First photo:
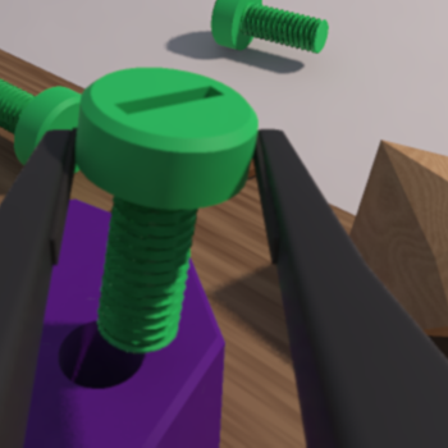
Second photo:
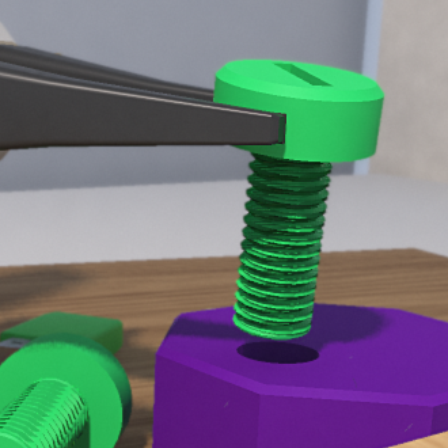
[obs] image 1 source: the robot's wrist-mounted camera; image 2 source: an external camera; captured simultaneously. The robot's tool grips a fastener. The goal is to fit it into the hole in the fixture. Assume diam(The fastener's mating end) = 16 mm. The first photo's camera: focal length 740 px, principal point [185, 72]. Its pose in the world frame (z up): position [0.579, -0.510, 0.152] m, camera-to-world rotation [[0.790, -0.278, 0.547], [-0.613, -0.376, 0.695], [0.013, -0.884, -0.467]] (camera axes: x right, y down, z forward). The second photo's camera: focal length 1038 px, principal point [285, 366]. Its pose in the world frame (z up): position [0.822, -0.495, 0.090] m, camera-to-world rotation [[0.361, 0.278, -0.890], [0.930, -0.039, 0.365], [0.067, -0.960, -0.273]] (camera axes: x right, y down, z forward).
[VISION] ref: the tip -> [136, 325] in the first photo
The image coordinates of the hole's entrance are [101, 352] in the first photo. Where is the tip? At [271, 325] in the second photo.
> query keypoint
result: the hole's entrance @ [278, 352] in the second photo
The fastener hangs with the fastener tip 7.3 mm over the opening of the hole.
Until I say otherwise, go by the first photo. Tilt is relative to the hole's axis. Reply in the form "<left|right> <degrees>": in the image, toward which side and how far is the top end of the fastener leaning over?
right 8
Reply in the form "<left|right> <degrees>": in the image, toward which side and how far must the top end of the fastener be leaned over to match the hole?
left 8
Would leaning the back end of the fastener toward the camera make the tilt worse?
No
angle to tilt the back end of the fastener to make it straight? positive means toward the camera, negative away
+4°
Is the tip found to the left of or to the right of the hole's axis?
right
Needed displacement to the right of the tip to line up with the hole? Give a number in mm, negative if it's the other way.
-7.1
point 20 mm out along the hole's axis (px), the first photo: [97, 276]
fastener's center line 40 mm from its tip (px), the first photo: [164, 143]
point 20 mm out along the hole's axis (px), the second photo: [284, 256]
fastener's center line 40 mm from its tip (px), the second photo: [295, 122]
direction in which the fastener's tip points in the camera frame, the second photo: [-0.11, 0.90, 0.42]
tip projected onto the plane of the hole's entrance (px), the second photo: [269, 360]
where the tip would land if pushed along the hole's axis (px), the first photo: [137, 351]
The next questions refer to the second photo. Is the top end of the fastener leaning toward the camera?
Yes
